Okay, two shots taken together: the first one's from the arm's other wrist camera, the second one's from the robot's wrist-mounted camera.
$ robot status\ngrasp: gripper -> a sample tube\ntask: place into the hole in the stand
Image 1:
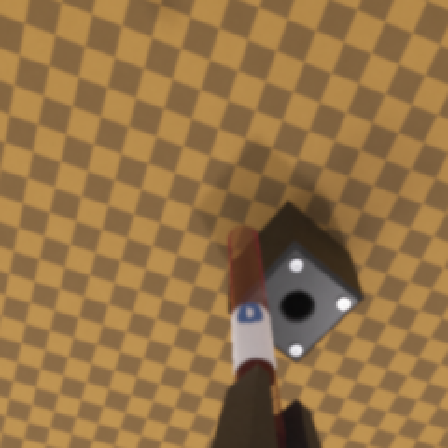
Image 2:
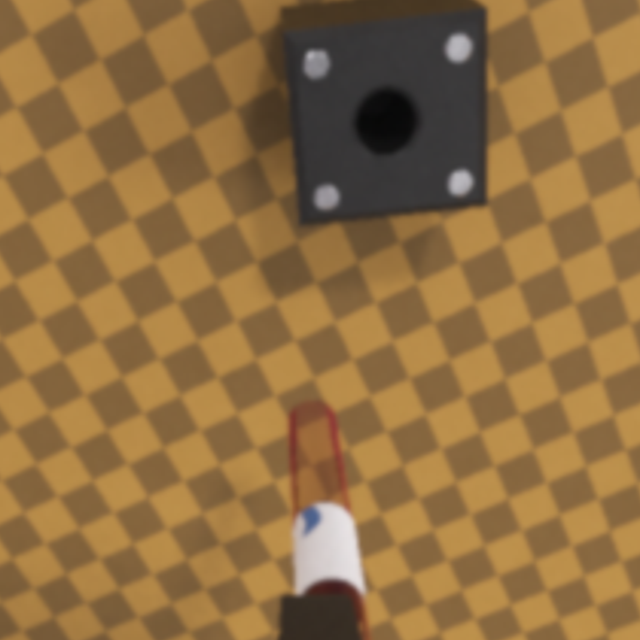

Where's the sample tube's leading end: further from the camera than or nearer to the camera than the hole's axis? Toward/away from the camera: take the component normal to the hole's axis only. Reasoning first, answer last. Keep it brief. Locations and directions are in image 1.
Tip at (242, 238), hole at (297, 306)
Gap along the axis ≈ 36.0 mm
Pushed straight in, it lands at (242, 196)
Its miss has a component of 115.5 px nearer to the camera
Scale that way ≈ 2.75 px/mm
Offset = 115.5 / 2.75 = 42.0 mm
Final answer: Nearer
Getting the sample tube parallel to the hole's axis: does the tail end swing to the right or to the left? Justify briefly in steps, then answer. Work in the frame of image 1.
Tip at (242, 238)
50 mm back along its center line: (251, 330)
If it were straight, that would be at (243, 322)
The difference has a component of 7.0 px to the right
At about 4.43 px/mm, that's 7.0 / 4.43 = 1.6 mm
Its tail end leans asin(1.6 / 50) = 2° that way, so its tip points to the left
Final answer: Left
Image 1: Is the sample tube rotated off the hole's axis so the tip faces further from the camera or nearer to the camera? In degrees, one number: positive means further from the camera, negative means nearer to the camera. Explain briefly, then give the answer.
If it were straight, the sample tube would be seen about 22° from end-on
It's seen about 24° from end-on
Its tail end leans 24 - 22 = 2° further from the camera, so its tip points nearer to the camera
Final answer: -2
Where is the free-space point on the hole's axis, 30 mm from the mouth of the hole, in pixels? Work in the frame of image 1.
(303, 349)
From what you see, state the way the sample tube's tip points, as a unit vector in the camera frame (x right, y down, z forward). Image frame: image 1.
[-0.04, -0.59, 0.80]
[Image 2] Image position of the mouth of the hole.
(386, 124)
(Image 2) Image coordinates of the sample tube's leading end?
(312, 421)
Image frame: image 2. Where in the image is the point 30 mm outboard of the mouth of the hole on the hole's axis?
(402, 160)
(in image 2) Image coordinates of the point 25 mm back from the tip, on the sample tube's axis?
(317, 476)
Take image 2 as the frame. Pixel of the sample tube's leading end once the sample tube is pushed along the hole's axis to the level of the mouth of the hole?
(306, 349)
